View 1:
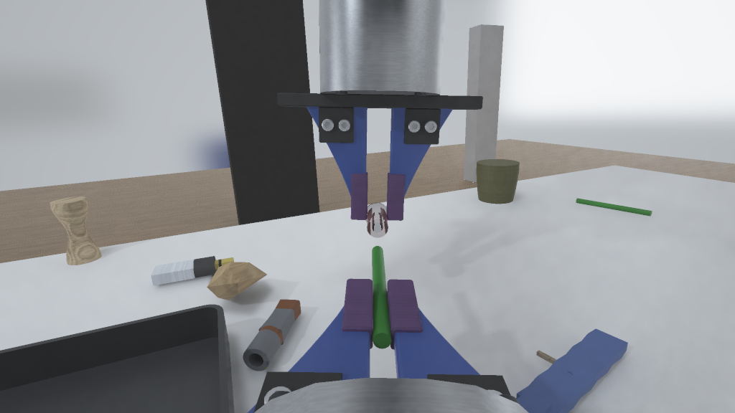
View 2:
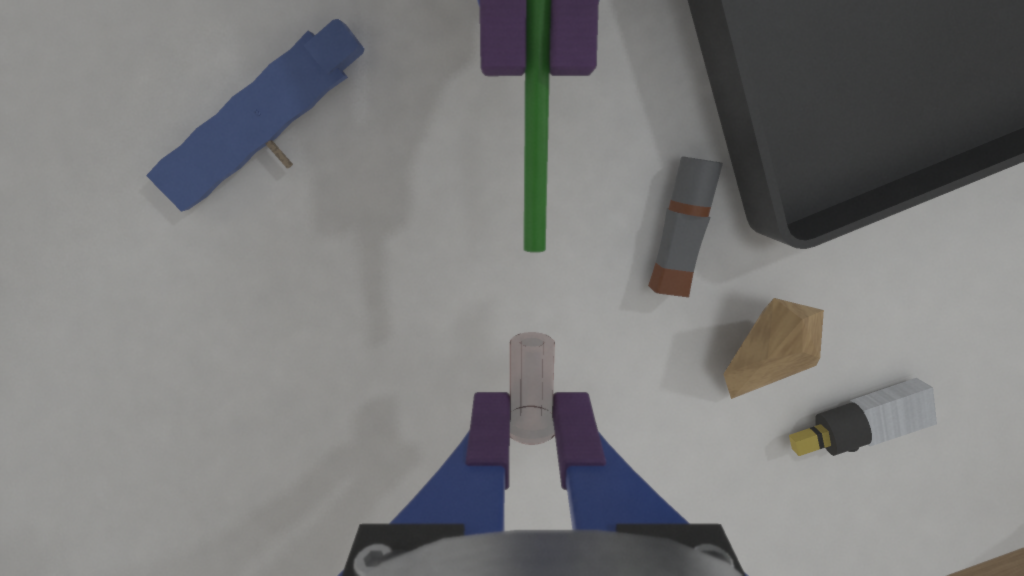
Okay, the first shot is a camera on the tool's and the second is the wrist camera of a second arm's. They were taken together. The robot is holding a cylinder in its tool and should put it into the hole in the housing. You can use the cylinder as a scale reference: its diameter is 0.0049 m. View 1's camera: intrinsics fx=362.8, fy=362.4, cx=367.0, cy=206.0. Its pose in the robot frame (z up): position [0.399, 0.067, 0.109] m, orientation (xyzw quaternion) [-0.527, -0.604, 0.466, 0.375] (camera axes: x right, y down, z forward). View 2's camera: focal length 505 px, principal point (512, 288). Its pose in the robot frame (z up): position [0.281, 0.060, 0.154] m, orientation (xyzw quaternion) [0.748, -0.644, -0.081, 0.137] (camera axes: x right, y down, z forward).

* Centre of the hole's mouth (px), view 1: (377, 228)
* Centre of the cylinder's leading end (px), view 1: (377, 251)
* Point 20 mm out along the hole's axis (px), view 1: (378, 243)
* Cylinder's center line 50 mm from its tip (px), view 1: (380, 316)
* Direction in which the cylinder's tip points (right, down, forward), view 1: [0.01, -0.27, 0.96]
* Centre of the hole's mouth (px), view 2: (532, 340)
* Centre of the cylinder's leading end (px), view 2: (534, 249)
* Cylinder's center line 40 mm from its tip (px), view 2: (537, 49)
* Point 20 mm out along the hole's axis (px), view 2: (533, 255)
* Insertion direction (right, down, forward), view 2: [0.00, 0.95, 0.33]
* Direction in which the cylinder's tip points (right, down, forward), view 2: [0.00, 0.95, 0.33]
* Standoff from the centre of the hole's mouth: 20.3 mm
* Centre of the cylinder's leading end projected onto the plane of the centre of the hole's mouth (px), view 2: (533, 334)
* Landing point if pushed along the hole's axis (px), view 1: (376, 234)

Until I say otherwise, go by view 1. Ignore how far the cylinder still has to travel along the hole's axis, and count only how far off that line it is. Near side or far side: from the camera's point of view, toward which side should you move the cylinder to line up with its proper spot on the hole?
Near side
